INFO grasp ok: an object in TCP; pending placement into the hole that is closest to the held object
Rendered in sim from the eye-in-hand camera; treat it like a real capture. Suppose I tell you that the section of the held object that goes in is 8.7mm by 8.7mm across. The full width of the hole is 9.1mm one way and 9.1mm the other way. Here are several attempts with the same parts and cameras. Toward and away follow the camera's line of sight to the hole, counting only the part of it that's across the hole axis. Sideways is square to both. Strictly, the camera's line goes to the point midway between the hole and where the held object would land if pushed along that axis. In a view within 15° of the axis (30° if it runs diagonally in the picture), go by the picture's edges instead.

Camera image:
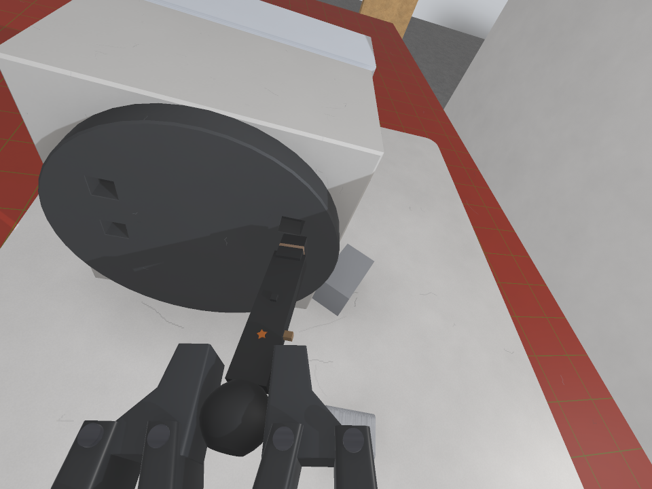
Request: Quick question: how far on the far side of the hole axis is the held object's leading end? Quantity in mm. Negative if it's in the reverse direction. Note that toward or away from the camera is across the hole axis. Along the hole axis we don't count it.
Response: -2
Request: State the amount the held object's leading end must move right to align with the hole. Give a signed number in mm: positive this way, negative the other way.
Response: -3
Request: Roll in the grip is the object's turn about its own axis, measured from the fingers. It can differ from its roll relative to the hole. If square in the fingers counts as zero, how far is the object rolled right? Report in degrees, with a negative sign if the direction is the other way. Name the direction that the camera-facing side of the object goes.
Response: 0
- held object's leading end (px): (296,242)
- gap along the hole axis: 10 mm

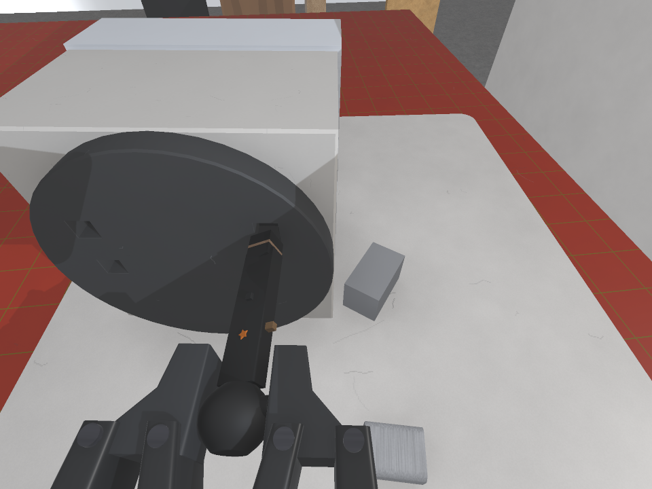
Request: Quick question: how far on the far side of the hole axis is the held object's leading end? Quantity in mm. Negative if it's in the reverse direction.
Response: 2
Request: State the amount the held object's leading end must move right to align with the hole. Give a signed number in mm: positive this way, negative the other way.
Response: -1
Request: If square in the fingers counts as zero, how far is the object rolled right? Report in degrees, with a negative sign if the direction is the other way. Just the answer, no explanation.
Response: -25
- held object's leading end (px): (267,239)
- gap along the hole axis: 2 mm

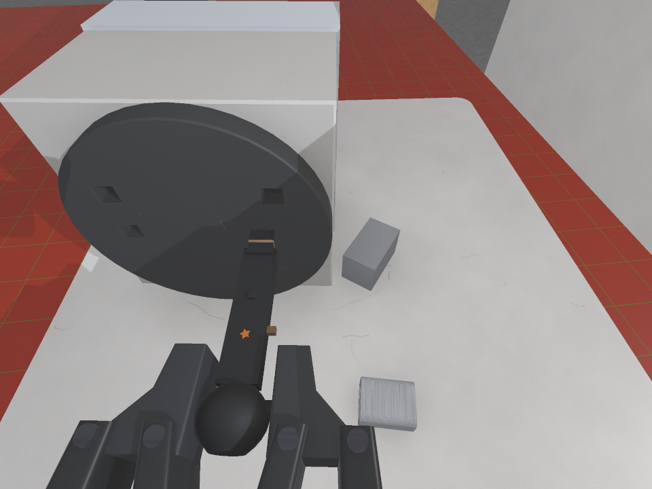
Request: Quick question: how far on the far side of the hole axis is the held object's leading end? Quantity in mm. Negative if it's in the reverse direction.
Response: 0
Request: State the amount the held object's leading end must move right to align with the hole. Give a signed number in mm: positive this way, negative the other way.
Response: 0
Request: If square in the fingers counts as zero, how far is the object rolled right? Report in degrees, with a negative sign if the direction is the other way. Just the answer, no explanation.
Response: 0
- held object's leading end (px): (264,237)
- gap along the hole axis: 22 mm

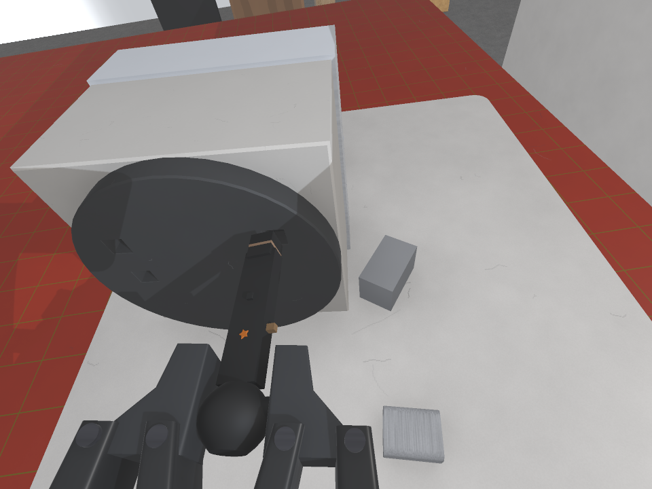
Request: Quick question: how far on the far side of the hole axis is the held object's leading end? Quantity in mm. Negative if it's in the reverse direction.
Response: -8
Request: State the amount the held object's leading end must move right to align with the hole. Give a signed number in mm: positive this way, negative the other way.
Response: 3
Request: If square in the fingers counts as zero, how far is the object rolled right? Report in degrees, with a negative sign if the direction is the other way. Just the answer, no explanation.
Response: -18
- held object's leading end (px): (267,239)
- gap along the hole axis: 8 mm

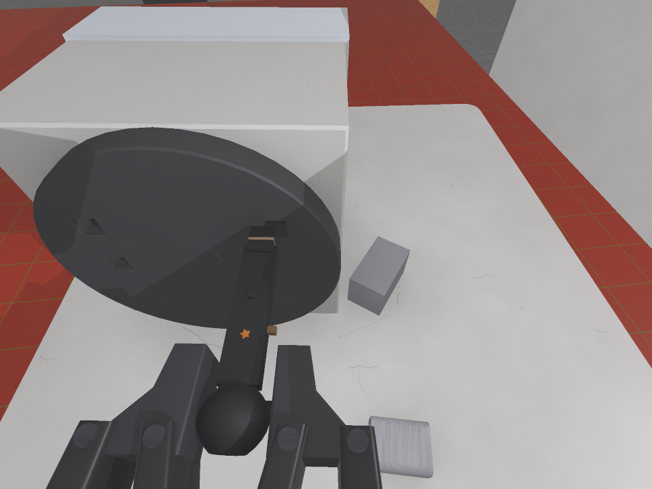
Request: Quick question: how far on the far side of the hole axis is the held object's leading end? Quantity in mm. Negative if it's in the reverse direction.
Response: 2
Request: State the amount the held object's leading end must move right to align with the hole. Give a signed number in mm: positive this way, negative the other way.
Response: 3
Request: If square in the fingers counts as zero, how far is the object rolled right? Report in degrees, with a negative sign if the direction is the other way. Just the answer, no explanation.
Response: 0
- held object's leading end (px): (265,233)
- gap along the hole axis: 1 mm

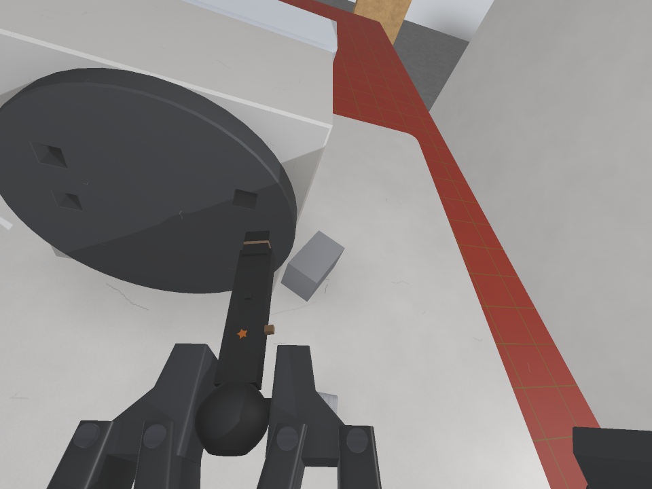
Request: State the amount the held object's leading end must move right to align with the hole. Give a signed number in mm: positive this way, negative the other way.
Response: -9
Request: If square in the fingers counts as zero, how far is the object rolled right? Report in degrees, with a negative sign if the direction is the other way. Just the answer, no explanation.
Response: -4
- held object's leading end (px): (260,238)
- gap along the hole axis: 18 mm

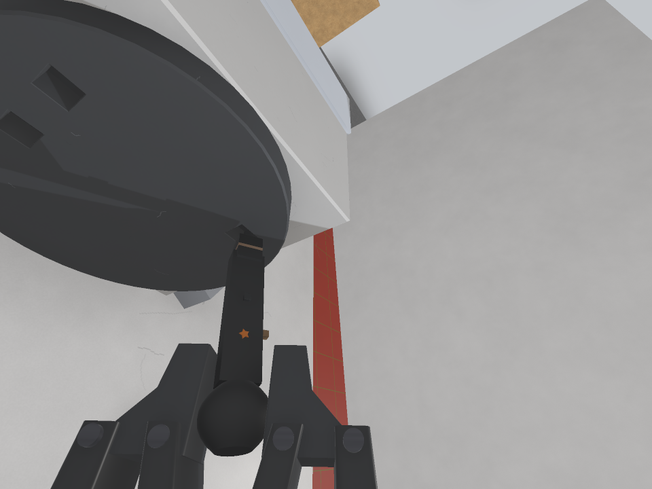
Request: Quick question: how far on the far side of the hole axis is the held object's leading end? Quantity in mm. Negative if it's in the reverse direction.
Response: -4
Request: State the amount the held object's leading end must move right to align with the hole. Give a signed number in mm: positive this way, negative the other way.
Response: -3
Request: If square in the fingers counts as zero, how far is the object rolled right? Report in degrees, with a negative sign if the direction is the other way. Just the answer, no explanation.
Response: 27
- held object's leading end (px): (247,243)
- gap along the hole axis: 6 mm

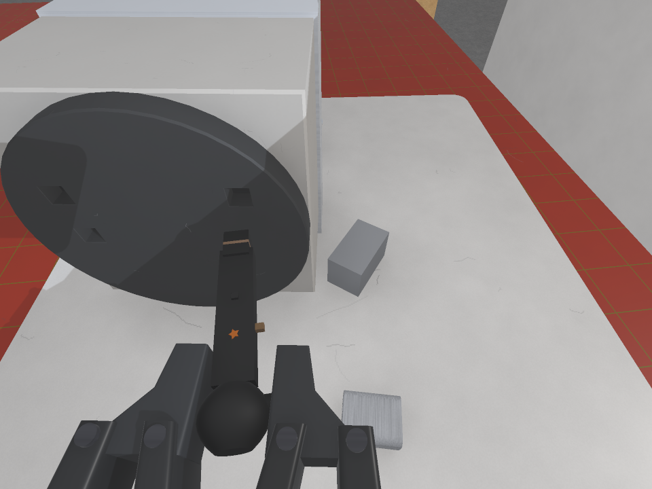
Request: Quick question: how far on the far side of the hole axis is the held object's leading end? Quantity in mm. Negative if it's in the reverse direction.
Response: 8
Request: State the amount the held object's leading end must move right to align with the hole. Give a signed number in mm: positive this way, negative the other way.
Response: -3
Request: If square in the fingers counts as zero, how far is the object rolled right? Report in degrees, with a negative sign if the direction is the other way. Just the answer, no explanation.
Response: 0
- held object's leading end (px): (238,238)
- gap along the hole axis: 12 mm
